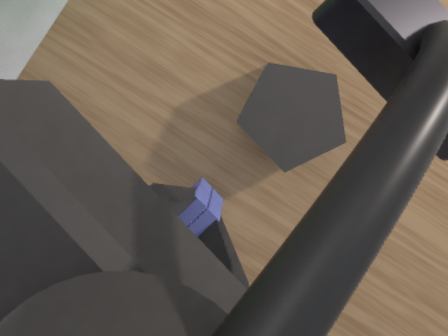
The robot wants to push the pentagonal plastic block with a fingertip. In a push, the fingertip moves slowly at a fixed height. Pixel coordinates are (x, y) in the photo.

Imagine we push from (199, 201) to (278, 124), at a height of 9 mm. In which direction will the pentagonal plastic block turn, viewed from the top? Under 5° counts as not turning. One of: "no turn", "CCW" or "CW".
no turn
